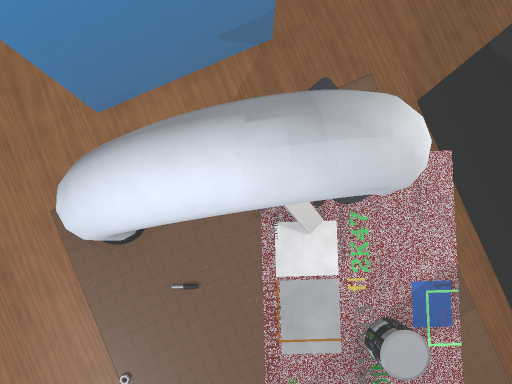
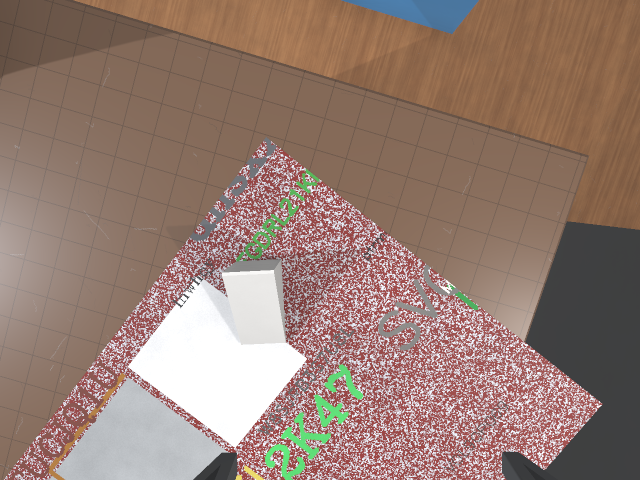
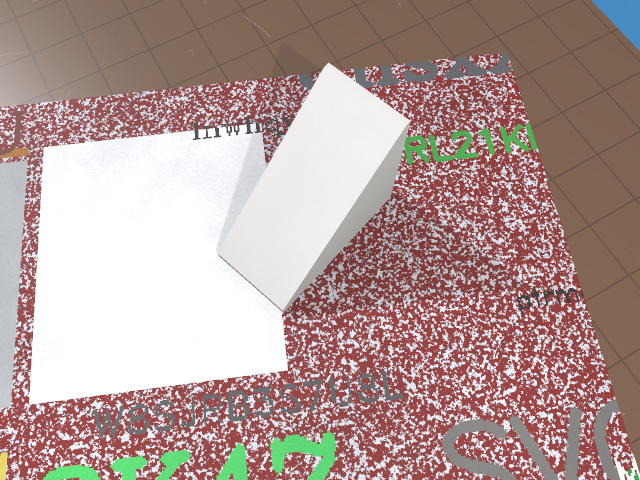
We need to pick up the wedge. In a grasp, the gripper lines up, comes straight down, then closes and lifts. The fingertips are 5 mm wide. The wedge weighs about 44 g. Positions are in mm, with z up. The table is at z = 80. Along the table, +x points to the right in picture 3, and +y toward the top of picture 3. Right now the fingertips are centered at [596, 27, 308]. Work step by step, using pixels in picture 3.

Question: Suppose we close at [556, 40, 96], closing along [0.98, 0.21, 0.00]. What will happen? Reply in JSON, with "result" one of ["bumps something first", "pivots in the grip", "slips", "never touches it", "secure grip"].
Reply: Open fingertips: [228, 278] and [423, 239]
Their height above the table: 16 mm
Way in: clear.
The fingers overlap it by 4 mm from their tips.
They meet a corner or a slope.
That's too steep for friction to hold.
Answer: {"result": "slips"}
